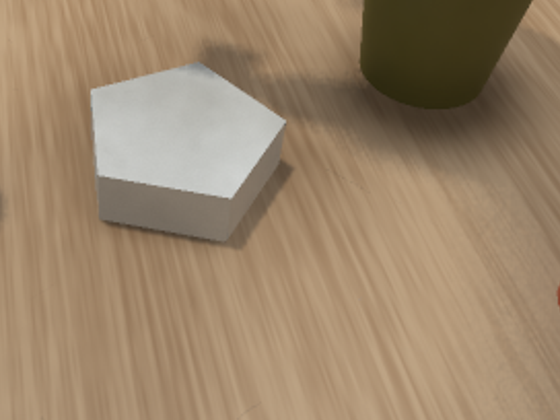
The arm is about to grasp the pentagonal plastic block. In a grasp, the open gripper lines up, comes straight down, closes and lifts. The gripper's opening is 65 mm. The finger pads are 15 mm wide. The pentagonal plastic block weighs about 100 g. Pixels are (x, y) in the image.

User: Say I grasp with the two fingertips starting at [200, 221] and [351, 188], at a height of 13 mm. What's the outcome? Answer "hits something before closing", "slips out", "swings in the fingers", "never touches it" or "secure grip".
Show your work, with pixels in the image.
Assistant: Way in: a finger hits the pentagonal plastic block at [192, 187].
Answer: hits something before closing
